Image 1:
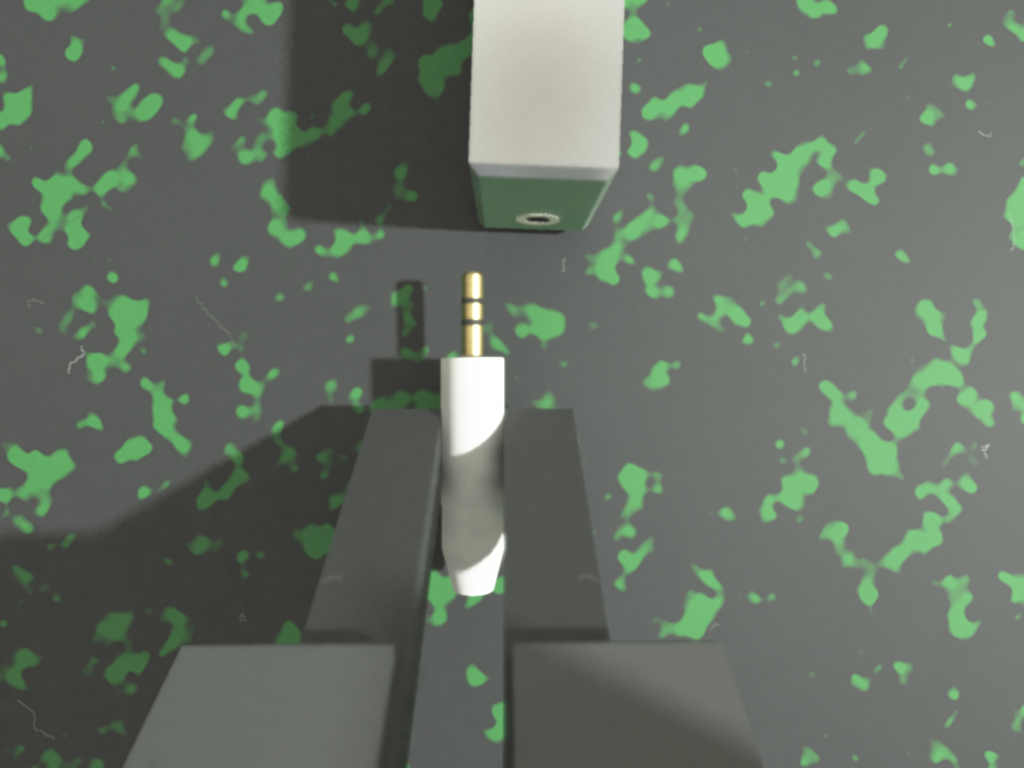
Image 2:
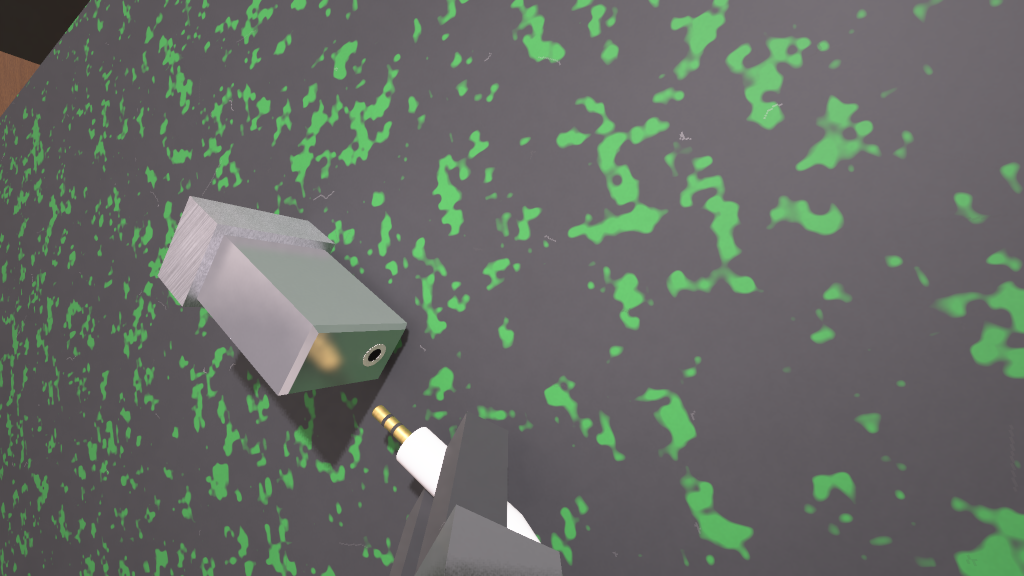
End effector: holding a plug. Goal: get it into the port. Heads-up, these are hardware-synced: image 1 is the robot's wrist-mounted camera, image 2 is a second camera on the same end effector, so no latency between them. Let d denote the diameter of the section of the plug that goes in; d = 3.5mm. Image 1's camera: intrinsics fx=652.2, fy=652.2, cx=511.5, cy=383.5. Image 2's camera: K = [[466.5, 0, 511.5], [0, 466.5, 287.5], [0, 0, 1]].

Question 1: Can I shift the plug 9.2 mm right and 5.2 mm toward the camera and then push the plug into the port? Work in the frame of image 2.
No. Tilt the plug's tail end 2° left, pivoting on its tip. Then make that move, and guide it straight in.
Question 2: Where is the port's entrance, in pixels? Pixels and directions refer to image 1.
[537, 219]
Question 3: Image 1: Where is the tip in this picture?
[471, 272]
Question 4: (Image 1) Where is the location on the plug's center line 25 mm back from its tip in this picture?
[472, 425]
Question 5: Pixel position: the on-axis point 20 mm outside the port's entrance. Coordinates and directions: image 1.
[533, 340]
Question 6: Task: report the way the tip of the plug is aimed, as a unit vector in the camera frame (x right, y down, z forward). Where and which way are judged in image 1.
[0.00, -1.00, -0.02]
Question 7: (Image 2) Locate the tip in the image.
[376, 409]
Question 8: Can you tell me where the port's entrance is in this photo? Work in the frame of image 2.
[374, 355]
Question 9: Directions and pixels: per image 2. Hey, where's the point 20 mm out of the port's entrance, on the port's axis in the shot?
[424, 403]
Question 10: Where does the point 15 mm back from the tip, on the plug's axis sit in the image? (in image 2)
[415, 446]
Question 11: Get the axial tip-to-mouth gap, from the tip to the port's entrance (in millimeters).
9.3
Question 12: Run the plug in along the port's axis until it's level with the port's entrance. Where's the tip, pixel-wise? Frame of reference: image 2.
[354, 387]
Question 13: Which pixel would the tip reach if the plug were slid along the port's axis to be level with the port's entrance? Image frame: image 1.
[473, 215]
